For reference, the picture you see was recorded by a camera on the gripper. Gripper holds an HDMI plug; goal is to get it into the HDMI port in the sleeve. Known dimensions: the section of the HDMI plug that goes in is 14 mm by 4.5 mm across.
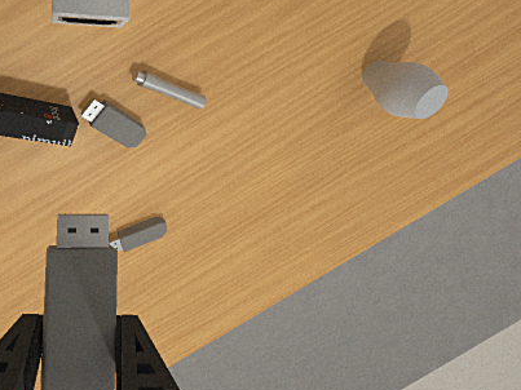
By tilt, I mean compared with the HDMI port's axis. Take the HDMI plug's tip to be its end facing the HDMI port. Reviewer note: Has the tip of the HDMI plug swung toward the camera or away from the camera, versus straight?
The tip has swung 10° away from the camera.
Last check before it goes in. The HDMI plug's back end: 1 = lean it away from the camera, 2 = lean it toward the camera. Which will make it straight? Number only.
1
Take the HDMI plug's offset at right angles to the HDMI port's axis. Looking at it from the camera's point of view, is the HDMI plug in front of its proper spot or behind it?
behind
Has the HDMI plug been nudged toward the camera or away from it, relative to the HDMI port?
Away from it
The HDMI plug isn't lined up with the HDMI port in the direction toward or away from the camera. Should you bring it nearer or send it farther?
Nearer
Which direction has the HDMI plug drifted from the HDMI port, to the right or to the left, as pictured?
It has drifted to the left.
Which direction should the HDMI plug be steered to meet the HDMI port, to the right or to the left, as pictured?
It should be steered to the right.
